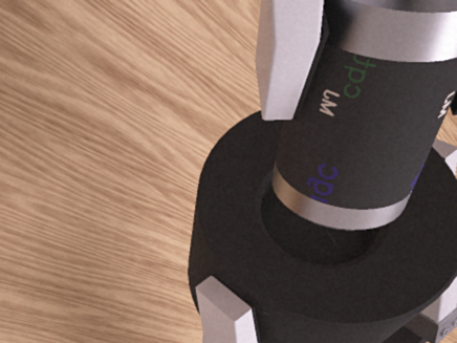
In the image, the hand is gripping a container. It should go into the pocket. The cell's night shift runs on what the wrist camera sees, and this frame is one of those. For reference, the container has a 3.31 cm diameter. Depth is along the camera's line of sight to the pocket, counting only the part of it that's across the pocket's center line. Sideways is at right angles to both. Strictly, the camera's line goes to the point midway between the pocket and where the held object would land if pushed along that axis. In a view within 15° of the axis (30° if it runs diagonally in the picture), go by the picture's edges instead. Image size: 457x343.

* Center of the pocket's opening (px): (321, 208)
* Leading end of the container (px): (335, 192)
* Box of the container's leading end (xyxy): [278, 160, 394, 230]
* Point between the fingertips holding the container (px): (366, 85)
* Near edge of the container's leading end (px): (315, 223)
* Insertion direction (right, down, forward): [0.06, 0.44, 0.90]
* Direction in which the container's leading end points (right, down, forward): [0.02, 0.72, 0.70]
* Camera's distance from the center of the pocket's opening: 17.8 cm
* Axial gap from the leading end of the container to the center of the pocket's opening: 22.8 mm
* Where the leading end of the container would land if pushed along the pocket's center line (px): (312, 233)
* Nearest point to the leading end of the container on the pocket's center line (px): (344, 165)
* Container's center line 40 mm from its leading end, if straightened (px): (395, 83)
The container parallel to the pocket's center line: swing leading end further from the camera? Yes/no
Yes
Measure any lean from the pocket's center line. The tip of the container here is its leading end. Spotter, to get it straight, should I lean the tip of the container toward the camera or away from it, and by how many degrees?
Away from the camera, 18°
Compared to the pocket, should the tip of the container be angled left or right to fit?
Left.
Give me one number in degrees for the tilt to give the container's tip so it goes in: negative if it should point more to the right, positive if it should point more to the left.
+9°
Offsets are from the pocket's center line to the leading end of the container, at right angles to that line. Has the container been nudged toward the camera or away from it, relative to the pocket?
Toward it
